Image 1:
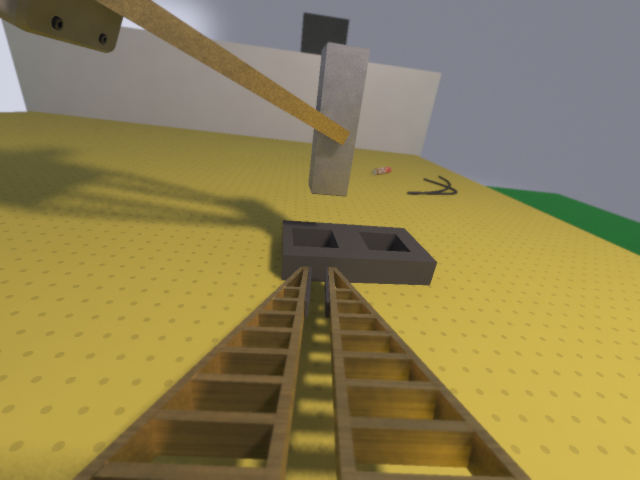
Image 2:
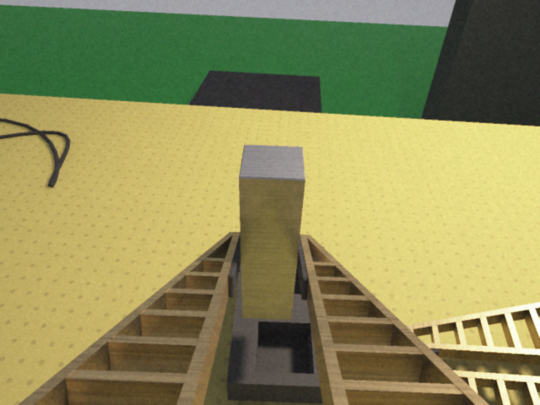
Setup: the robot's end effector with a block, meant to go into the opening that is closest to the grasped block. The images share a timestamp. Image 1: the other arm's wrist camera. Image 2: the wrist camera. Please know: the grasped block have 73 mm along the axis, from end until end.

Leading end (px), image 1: [326, 190]
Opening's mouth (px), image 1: [314, 237]
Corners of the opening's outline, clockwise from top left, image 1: [291, 227], [331, 230], [339, 248], [293, 245]
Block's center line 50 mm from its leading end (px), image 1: [338, 99]
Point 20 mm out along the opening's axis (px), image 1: [317, 206]
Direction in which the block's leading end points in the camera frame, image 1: [-0.12, 0.90, 0.42]
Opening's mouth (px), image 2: [284, 346]
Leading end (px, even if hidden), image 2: [267, 299]
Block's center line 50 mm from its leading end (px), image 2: [270, 214]
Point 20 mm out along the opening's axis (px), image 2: [287, 321]
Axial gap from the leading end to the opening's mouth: 0.028 m
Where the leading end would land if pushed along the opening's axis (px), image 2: [266, 335]
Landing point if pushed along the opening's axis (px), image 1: [321, 232]
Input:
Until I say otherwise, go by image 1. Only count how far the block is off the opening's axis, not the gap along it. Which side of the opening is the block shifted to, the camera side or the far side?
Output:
The far side, 10 mm.
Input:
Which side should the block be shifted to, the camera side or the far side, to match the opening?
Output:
The camera side, 10 mm.
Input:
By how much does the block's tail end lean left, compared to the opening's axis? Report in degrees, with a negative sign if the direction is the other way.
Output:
0
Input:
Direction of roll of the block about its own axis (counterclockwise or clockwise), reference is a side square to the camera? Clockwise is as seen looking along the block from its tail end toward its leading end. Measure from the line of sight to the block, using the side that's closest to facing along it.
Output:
Counterclockwise
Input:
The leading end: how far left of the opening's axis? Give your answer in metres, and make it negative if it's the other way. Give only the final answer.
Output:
-0.004
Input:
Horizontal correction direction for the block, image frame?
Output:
left
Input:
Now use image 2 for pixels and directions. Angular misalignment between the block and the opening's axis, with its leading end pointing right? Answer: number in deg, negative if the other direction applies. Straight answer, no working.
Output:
0
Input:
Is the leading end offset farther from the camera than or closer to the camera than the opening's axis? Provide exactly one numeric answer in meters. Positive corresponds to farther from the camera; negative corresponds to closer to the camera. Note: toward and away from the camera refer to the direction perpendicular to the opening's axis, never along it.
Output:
0.005
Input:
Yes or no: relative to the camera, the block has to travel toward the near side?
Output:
Yes
